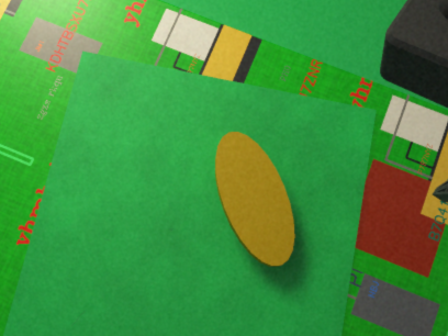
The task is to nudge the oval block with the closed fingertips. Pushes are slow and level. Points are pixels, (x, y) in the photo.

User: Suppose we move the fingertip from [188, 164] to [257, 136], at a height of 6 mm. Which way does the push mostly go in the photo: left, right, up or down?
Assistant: right

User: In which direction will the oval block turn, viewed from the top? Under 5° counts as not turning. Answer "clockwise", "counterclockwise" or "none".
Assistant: clockwise
